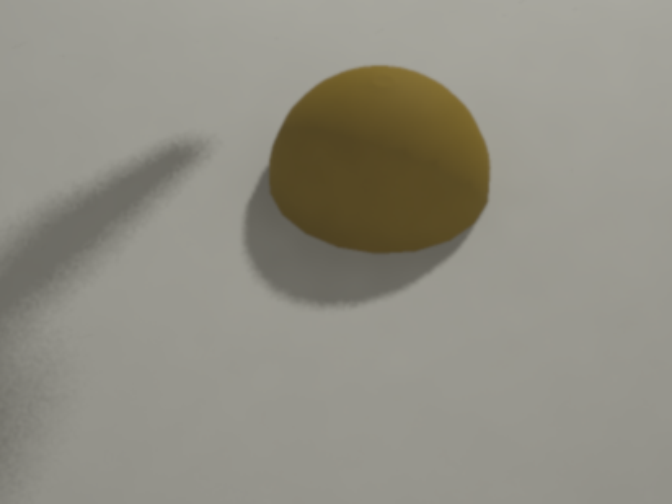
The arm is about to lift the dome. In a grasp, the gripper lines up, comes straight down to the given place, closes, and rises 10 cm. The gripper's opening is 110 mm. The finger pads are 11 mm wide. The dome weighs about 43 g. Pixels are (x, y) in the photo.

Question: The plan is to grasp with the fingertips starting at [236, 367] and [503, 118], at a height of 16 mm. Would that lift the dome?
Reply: No
